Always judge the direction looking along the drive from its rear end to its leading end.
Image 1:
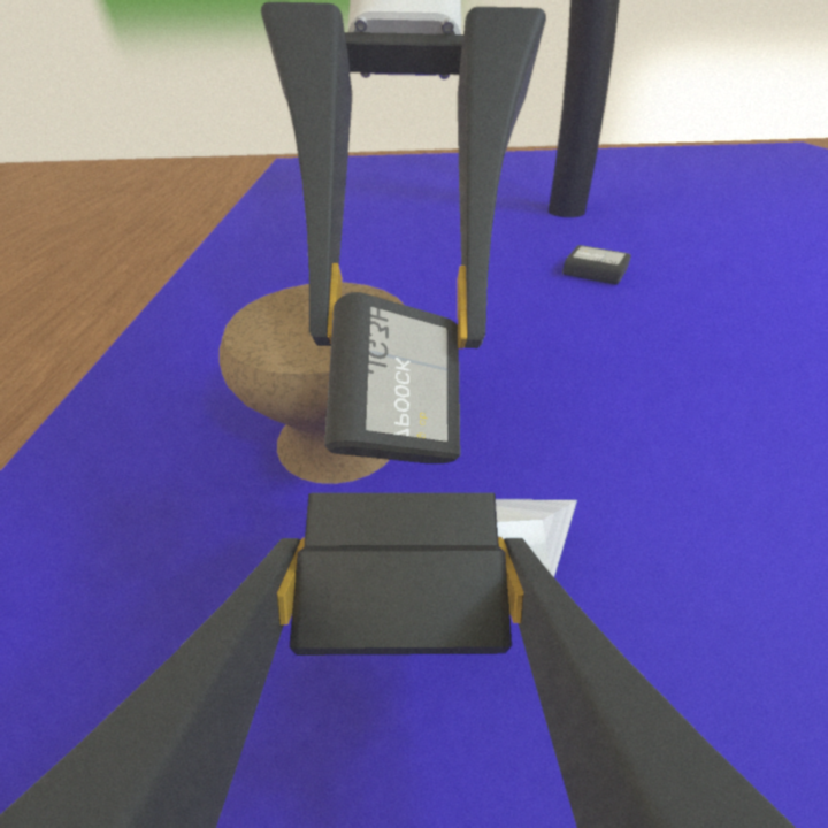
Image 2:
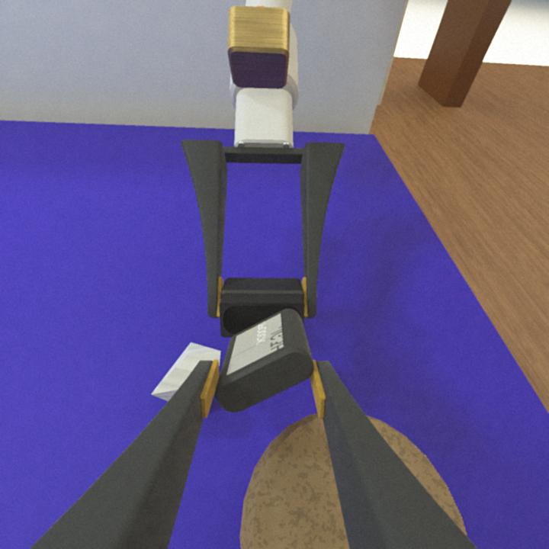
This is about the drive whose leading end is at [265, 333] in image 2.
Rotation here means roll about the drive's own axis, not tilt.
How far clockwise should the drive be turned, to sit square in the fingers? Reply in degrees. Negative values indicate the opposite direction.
29.4
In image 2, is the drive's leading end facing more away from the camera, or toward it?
away
